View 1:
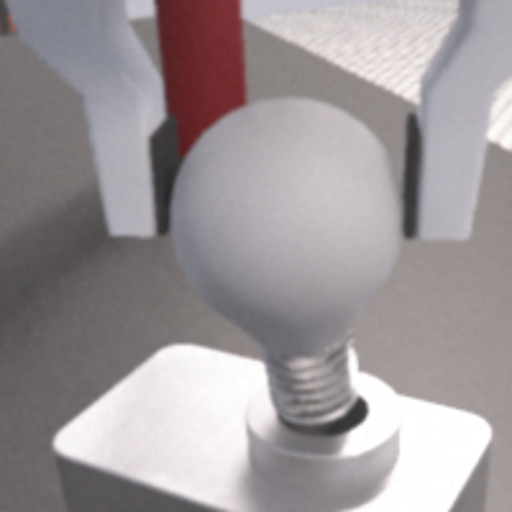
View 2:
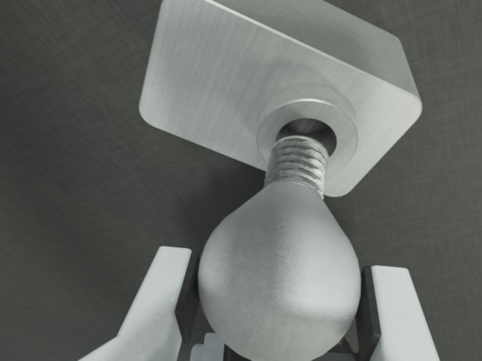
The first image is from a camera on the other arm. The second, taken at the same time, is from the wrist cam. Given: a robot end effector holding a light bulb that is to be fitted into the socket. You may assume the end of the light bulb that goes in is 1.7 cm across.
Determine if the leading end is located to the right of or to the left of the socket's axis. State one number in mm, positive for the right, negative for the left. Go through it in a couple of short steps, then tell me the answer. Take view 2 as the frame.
Leading end at (299, 153), socket at (305, 143)
Gap along the axis ≈ 3.8 mm
Pushed straight in, it lands at (300, 145)
Its miss has a component of 5.4 px to the left
Scale that way ≈ 3.37 px/mm
Offset = 5.4 / 3.37 = 1.6 mm
Answer: -1.6
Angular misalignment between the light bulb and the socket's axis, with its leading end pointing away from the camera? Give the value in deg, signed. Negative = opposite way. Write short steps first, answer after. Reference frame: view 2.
If it were straight, the light bulb would be seen about 40° from end-on
It's seen about 49° from end-on
Its rear end leans 49 - 40 = 9° further from the camera, so its leading end points nearer to the camera
Answer: -9
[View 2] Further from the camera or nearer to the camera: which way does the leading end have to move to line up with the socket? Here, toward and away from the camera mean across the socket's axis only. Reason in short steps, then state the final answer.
View 2: leading end at (299, 153), socket at (305, 143)
View 1: leading end at (313, 395), socket at (322, 409)
Let g be the gap along the axis, d the offset away from view 2's camera, and s the offset to the right in view 2
s ≈ -1.6 mm
In view 2 it looks 3.2 mm out along the axis: 0.62 g + 0.78 d + 0.01 s = 3.2
In view 1 it looks 2.6 mm out along the axis: 0.83 g - 0.56 d - 0.01 s = 2.6
Solving: g = 3.8 mm, d = 1.1 mm
Answer: nearer
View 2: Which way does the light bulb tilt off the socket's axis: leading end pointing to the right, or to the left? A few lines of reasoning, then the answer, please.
Leading end at (299, 153)
50 mm back along its center line: (269, 325)
If it were straight, that would be at (289, 314)
The difference has a component of 20.6 px to the left
At about 4.83 px/mm, that's 20.6 / 4.83 = 4.3 mm
Its rear end leans asin(4.3 / 50) = 5° that way, so its leading end points to the right
Answer: right
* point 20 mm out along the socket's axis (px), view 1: (320, 316)
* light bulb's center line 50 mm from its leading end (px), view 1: (277, 155)
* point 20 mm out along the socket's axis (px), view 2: (303, 190)
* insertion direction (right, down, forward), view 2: [0.15, -0.69, 0.70]
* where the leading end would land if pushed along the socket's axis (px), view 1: (314, 412)
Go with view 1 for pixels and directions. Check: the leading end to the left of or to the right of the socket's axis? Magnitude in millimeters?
left, 1.6 mm
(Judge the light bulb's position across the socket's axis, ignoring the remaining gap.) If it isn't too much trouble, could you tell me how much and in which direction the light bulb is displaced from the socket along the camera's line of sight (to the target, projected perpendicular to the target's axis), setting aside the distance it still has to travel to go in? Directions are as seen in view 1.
1.0 mm toward the camera
